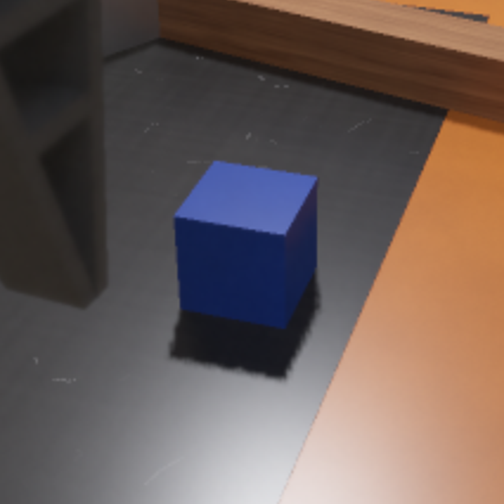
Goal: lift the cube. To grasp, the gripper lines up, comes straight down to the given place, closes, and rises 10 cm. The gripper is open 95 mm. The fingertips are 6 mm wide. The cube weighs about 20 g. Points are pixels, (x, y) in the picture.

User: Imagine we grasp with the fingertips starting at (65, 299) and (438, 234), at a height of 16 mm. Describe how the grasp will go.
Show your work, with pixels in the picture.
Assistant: Way in: clear.
The fingers overlap it by 12 mm from their tips.
They meet a corner or a slope.
That's too steep for friction to hold.
Answer: It slips out as the fingers close.
